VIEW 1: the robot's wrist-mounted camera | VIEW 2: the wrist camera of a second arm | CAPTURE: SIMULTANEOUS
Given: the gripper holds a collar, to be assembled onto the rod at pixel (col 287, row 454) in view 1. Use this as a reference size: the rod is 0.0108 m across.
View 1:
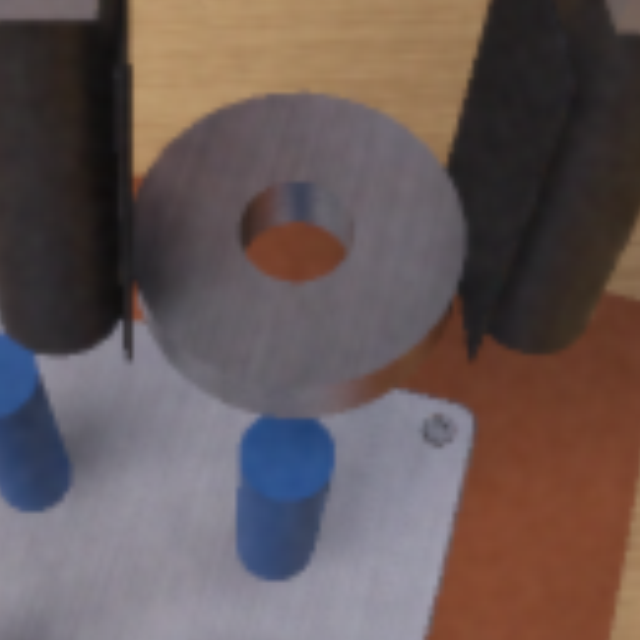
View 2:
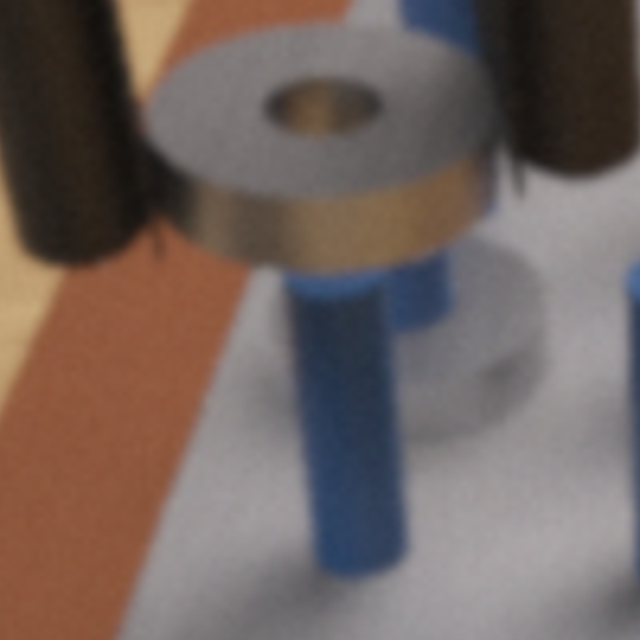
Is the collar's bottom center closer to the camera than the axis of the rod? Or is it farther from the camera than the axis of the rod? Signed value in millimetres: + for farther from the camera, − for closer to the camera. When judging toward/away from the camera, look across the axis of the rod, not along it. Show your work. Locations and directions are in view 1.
View 1: bottom at [296, 269], rod at [287, 454]
View 2: bottom at [326, 182], rod at [333, 267]
Let g be the gap along the axis, d the offset away from view 1's camera, and s the offset to the right in view 1
s ≈ -1.3 mm
In view 1 it looks 18.7 mm out along the axis: 0.34 g + 0.94 d + 0.01 s = 18.7
In view 2 it looks 8.0 mm out along the axis: 0.84 g - 0.54 d + 0.05 s = 8.0
Solving: g = 18.2 mm, d = 13.3 mm
=> 13.3
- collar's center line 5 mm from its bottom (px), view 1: [296, 246]
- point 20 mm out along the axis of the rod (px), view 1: [296, 384]
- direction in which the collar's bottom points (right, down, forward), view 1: [0.08, 0.43, 0.90]
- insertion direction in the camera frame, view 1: [0.03, 0.44, 0.90]
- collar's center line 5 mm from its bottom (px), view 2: [324, 135]
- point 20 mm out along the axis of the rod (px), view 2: [316, 95]
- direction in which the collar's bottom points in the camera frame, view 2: [0.02, 0.82, 0.57]
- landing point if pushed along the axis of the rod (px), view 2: [342, 341]
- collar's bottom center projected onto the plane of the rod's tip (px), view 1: [288, 344]
